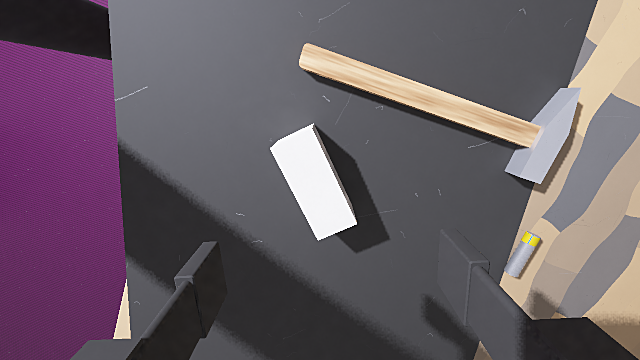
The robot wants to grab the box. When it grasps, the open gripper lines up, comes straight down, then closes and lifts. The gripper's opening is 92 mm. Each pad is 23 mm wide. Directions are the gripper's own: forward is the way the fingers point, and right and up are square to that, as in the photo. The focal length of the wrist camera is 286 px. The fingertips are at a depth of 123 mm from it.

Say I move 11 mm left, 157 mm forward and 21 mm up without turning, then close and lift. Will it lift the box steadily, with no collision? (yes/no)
yes
